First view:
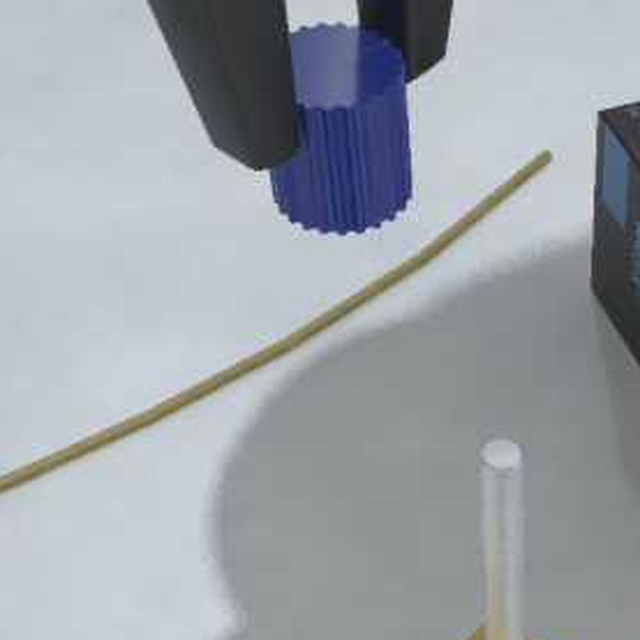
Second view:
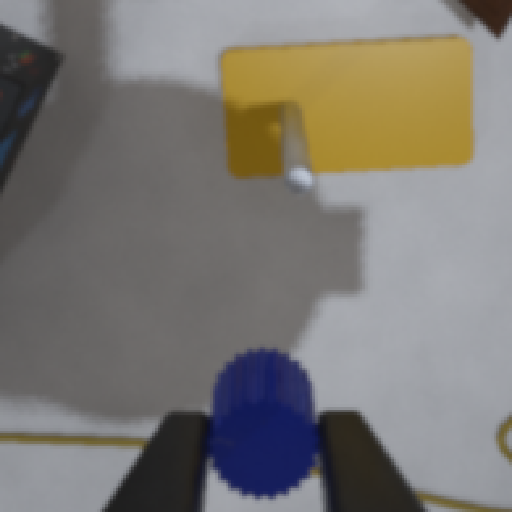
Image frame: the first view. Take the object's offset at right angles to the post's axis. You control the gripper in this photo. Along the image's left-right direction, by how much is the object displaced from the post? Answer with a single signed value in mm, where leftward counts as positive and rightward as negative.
+17.3 mm
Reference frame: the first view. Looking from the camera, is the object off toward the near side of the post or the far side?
Far side
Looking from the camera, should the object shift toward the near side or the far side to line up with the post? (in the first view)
Near side
